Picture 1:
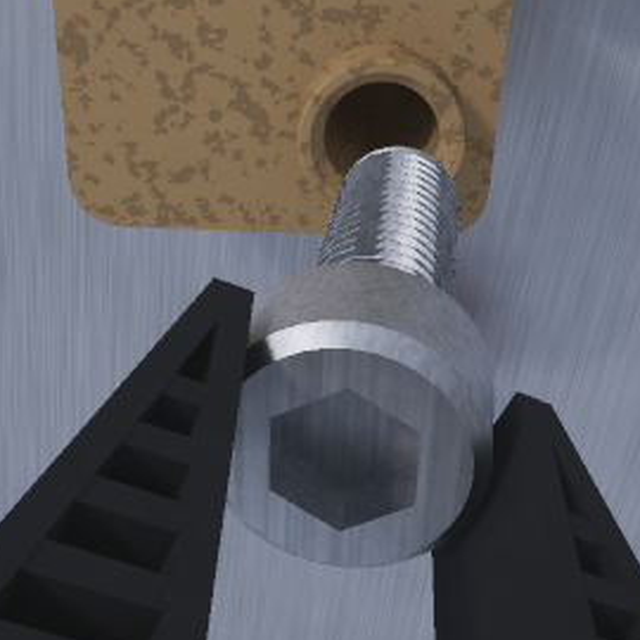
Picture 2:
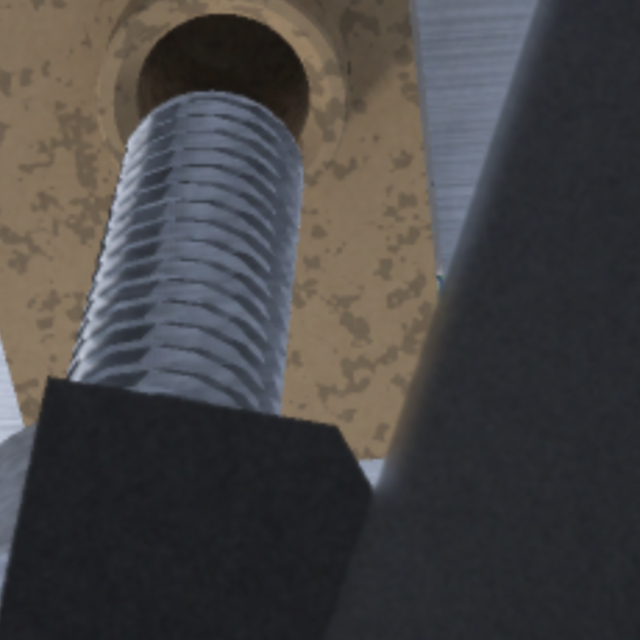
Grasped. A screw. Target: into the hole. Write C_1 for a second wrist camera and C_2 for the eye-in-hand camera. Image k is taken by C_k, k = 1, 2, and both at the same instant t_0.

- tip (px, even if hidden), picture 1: [399, 201]
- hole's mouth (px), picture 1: [382, 142]
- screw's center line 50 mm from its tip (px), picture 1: [356, 399]
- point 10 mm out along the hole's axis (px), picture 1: [385, 170]
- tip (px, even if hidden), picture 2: [214, 169]
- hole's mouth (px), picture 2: [221, 107]
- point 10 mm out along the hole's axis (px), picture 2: [215, 148]
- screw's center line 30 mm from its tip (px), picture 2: [174, 388]
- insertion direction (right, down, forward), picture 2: [0.08, -0.56, 0.82]
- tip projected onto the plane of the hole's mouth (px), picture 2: [225, 91]
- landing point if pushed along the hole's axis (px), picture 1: [392, 147]

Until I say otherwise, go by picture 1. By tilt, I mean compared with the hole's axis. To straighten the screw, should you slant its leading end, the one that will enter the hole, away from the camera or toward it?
toward

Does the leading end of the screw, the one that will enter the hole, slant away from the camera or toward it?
away

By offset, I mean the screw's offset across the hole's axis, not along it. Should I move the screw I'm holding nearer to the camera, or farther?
I should move it nearer.

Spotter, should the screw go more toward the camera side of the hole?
Yes

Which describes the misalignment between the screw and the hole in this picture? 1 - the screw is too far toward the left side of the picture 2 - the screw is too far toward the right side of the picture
2

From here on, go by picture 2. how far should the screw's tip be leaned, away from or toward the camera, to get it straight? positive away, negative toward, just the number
+8°
